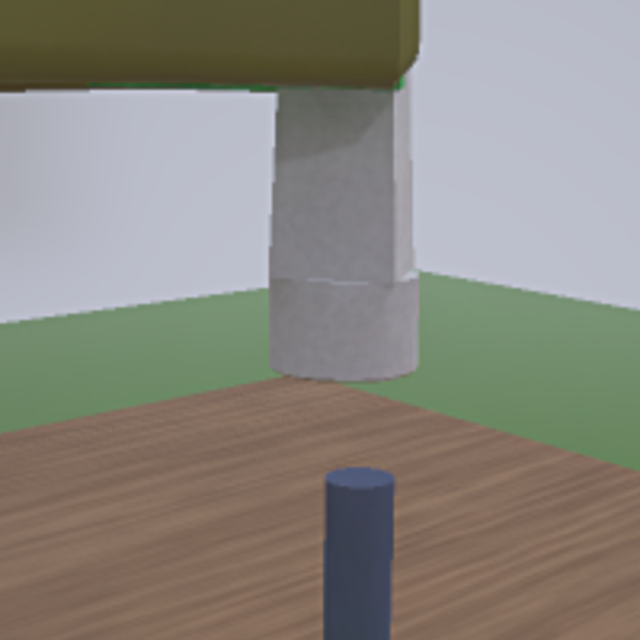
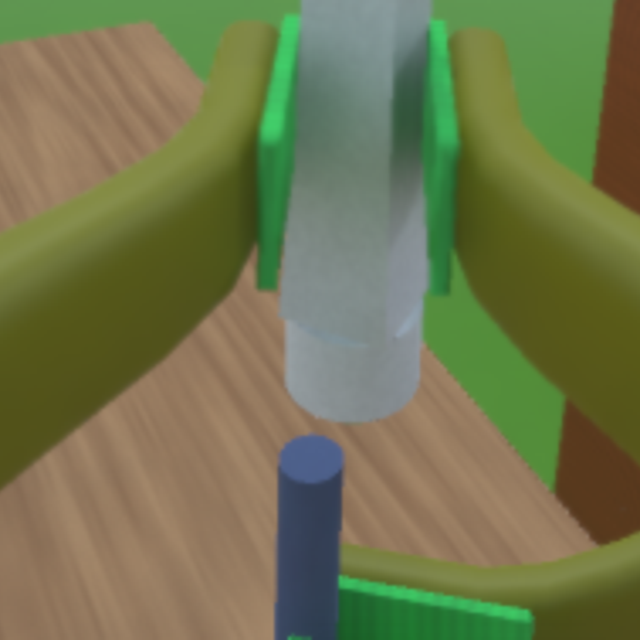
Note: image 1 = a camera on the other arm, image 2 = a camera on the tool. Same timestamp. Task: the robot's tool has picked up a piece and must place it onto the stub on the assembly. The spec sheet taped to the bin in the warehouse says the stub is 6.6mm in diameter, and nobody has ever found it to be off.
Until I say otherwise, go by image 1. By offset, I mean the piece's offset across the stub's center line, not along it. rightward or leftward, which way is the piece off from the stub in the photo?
leftward

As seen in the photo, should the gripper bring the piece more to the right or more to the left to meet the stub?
It should bring it more to the right.

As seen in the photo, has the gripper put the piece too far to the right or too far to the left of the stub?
It has put it too far to the left.

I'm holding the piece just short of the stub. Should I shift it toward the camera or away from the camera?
I should shift it away from the camera.

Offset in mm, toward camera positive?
4.3 mm
